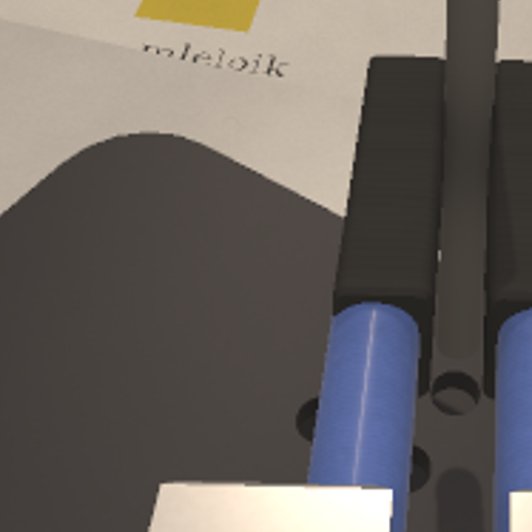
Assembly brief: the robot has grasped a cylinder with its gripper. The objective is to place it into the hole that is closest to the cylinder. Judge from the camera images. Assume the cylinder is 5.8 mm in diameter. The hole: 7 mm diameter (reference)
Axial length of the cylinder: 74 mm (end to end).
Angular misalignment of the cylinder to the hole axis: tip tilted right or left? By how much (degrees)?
4° right
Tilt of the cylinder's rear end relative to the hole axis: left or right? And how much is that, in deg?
4° left
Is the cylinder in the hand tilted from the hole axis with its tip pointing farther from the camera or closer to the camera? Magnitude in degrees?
5° closer
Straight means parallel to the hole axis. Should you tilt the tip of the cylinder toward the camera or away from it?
away
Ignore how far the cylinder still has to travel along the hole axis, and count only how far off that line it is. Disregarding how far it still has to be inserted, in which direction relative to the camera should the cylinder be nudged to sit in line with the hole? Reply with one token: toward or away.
away
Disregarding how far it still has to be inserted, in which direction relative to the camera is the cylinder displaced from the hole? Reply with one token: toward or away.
toward
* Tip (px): (458, 341)
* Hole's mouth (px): (455, 393)
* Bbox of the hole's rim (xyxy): [430, 371, 480, 415]
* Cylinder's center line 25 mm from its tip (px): (464, 199)
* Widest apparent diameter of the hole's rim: 50 px
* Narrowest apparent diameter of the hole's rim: 44 px
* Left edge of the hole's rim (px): (430, 389)
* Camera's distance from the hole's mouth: 19.3 cm
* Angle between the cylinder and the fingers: 90°
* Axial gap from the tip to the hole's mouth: 14.2 mm
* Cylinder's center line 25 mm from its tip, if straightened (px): (477, 213)
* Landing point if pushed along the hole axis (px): (448, 405)
